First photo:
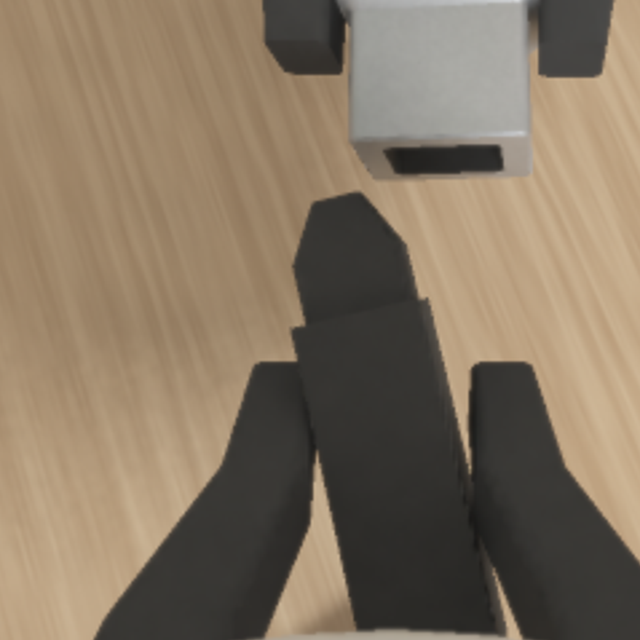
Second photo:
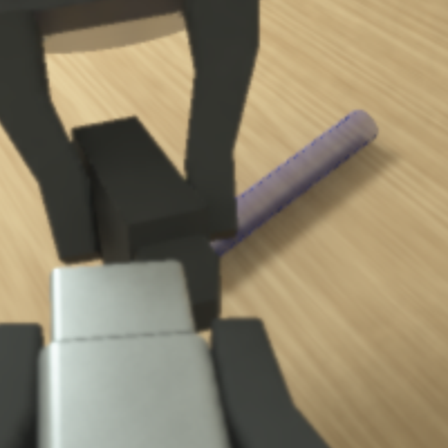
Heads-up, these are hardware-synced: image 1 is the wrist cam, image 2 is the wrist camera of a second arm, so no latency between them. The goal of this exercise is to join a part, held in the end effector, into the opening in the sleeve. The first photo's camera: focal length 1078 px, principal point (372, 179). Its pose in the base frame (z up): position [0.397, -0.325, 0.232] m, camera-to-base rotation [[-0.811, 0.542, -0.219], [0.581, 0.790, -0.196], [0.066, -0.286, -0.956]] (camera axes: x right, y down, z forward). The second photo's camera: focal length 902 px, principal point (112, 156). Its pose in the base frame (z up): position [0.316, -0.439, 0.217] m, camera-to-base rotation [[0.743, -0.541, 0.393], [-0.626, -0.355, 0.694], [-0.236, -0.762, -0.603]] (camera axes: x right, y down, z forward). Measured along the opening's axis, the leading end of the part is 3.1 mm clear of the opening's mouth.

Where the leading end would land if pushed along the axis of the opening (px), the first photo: (338, 174)

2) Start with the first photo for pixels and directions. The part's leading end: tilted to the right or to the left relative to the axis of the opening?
Left
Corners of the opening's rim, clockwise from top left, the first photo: (380, 148), (501, 143), (504, 171), (396, 175)
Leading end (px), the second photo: (200, 317)
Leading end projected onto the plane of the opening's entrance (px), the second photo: (202, 331)

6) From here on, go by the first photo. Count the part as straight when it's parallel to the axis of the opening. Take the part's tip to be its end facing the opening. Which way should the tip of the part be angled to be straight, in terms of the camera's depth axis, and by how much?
Away from the camera, 6°

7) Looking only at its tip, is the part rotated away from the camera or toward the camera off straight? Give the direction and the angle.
Toward the camera, 6°

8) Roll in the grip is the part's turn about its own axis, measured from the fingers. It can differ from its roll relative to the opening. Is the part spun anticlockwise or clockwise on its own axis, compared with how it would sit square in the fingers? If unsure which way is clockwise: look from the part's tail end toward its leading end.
Anticlockwise
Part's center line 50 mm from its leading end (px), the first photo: (430, 597)

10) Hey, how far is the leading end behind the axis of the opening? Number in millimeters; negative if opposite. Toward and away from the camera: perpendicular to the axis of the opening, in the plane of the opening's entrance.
7

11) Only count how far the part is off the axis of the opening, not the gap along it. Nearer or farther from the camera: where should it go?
nearer

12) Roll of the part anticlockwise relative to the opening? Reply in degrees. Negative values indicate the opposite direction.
-2
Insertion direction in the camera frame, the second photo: [0.06, 0.56, -0.83]
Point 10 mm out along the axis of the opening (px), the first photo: (446, 241)
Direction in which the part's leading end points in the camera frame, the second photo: [0.27, 0.42, -0.87]
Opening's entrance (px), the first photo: (445, 160)
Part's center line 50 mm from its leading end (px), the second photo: (118, 186)
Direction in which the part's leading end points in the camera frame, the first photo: [-0.23, -0.97, 0.13]
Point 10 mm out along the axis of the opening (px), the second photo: (113, 271)
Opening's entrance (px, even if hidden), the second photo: (117, 311)
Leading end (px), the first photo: (338, 198)

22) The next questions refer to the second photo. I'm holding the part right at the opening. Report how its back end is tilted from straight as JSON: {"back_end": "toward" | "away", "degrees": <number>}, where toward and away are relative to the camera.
{"back_end": "away", "degrees": 6}

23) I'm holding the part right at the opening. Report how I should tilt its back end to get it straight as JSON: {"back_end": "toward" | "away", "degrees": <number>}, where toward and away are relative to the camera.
{"back_end": "toward", "degrees": 6}

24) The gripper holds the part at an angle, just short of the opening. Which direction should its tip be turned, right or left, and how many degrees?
Left, 13 degrees

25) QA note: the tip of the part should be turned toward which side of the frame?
Left
